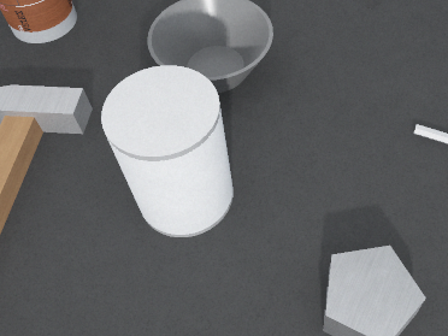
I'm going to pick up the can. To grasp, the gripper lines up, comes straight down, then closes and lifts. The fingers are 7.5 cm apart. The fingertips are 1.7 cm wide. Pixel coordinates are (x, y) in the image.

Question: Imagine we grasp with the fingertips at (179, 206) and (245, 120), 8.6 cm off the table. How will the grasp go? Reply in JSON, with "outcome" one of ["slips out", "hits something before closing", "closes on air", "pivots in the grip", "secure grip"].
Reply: {"outcome": "slips out"}
